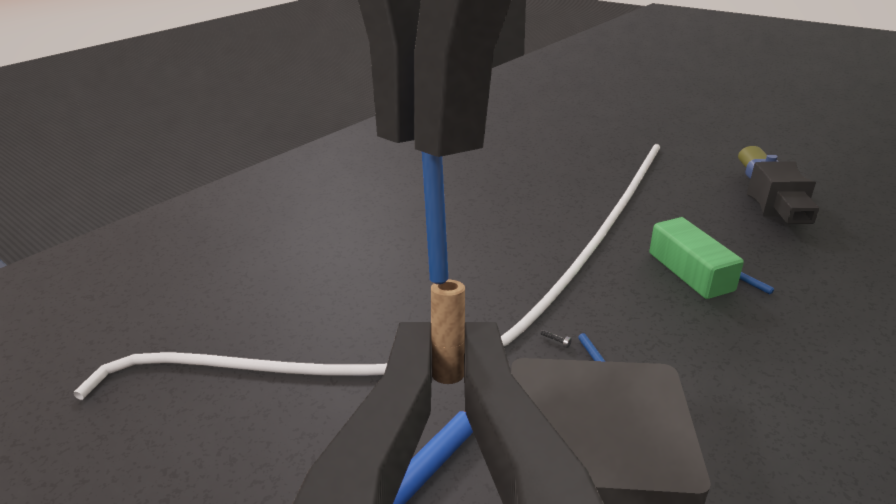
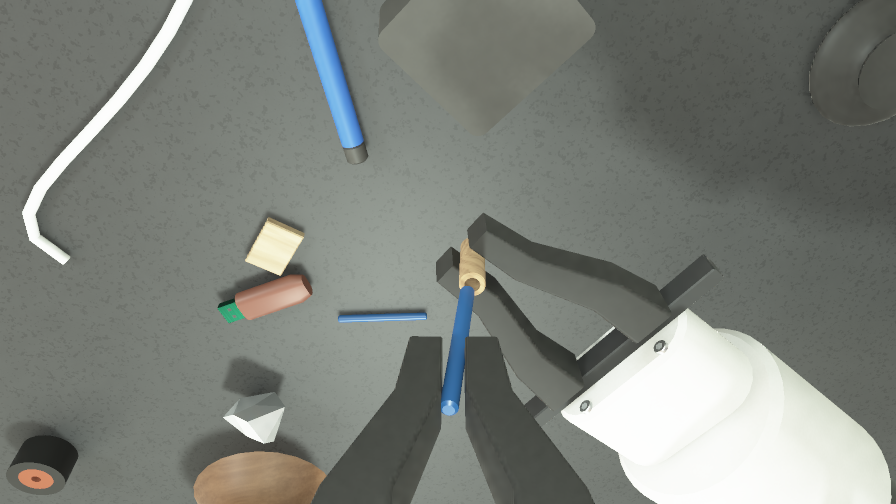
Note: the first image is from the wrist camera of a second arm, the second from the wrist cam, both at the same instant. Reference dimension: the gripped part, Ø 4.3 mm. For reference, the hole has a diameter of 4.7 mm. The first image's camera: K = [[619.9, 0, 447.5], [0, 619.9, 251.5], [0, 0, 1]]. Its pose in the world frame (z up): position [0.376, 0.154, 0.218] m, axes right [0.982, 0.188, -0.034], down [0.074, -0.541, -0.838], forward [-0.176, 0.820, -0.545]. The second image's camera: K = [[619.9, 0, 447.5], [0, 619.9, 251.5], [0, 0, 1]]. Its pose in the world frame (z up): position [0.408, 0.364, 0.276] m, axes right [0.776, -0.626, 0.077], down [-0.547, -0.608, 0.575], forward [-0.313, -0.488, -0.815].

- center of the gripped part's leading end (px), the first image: x=439, y=282
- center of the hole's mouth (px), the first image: x=447, y=286
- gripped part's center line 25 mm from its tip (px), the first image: x=433, y=174
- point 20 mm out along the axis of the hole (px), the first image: x=447, y=202
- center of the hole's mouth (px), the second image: x=472, y=284
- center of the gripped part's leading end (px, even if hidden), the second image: x=467, y=290
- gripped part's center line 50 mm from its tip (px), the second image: x=449, y=407
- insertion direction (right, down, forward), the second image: [0.04, -0.46, 0.89]
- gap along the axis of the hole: 1.0 mm
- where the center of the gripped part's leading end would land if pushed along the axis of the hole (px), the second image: x=467, y=289
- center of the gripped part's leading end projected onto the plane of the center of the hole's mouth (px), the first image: x=439, y=285
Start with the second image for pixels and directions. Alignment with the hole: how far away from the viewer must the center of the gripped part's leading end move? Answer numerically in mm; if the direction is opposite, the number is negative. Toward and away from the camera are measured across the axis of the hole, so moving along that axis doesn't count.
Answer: -1.4
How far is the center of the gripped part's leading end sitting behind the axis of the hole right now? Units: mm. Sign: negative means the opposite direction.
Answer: 1.4
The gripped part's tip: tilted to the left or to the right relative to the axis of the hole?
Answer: right
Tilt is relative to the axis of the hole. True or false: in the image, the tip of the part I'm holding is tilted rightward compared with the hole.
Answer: True
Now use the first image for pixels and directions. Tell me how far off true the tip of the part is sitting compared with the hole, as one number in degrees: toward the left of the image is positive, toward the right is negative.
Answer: -3°
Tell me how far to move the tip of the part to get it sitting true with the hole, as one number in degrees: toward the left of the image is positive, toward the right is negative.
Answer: 3°
